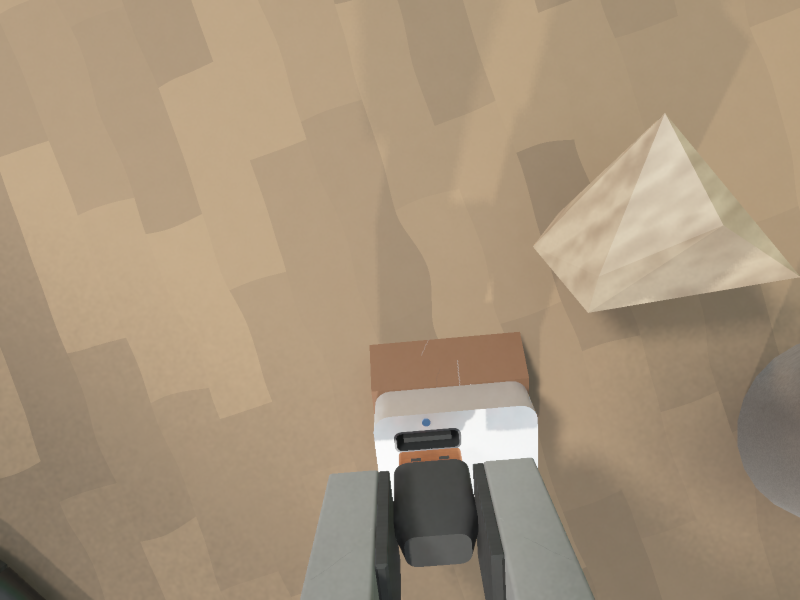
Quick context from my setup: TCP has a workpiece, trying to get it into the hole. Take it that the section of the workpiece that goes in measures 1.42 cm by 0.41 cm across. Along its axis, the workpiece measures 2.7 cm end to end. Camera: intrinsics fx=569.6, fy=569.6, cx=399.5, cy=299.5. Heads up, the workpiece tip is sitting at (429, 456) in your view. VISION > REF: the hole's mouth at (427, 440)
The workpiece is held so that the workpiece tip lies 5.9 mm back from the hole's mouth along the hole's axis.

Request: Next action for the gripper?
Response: It's lined up and straight, so push it straight in.
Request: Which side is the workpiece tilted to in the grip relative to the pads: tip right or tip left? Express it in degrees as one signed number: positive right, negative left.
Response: 0
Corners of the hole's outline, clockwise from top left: (395, 434), (458, 429), (459, 446), (397, 451)
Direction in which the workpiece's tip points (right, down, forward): [-0.01, -0.37, 0.93]
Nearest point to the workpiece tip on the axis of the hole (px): (429, 456)
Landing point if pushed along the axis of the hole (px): (428, 441)
